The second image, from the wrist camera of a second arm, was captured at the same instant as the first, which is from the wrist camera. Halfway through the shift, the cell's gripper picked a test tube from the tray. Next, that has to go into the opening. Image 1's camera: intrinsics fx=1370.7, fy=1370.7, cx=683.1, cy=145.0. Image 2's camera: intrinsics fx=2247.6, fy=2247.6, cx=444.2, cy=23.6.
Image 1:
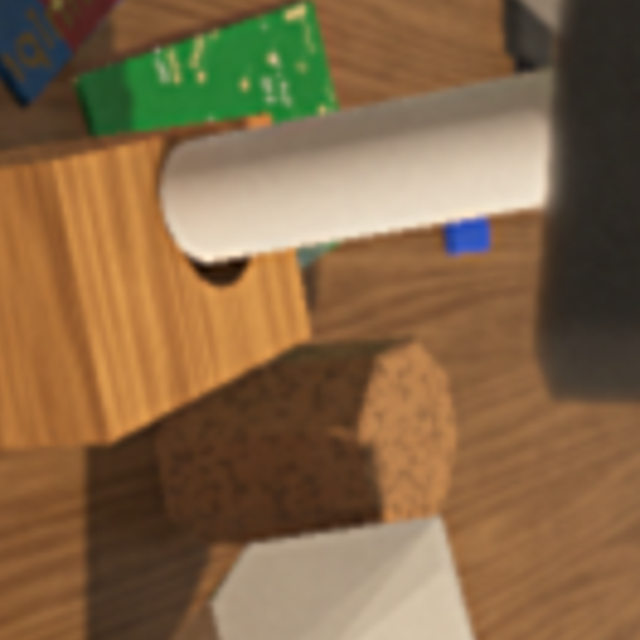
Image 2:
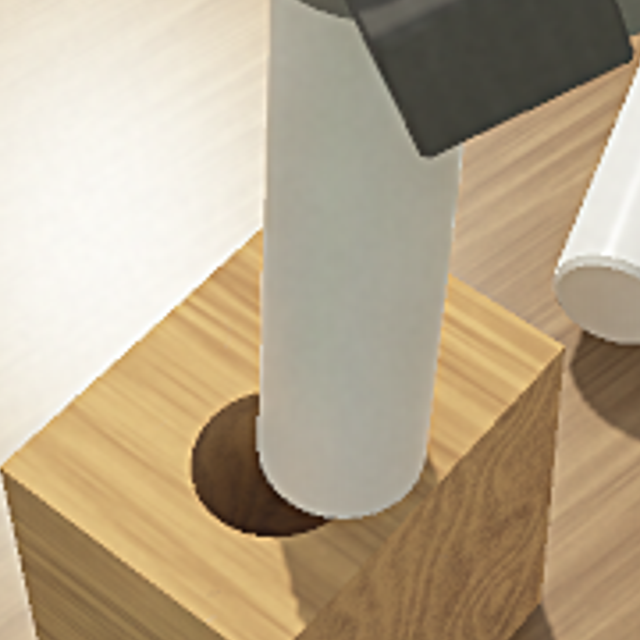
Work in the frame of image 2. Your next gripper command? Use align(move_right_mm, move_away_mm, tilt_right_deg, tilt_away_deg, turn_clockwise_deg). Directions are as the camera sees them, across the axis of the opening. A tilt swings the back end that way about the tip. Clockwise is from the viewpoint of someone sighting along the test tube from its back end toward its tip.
align(-6.3, -0.5, -3, 1, 0)
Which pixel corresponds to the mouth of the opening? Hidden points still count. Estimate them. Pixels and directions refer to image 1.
(218, 226)
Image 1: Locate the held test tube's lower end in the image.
(196, 201)
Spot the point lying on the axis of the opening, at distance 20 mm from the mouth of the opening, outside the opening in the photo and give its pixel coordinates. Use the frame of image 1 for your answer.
(345, 211)
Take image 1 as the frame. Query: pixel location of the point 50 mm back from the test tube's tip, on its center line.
(530, 140)
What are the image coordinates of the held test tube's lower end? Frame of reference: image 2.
(342, 450)
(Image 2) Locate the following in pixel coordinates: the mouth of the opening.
(277, 461)
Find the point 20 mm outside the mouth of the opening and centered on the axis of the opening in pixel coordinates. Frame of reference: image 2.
(270, 338)
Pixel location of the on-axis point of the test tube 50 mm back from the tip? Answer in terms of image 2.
(366, 115)
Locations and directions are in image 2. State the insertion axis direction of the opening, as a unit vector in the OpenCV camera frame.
[-0.02, 0.70, 0.71]
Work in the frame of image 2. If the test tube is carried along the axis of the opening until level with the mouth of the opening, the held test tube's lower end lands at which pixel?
(342, 453)
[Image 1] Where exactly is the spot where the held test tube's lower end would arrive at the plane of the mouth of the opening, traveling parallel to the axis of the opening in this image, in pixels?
(192, 202)
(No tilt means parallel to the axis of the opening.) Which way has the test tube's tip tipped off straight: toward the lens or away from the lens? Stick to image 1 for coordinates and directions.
Away from the lens, by 2°.
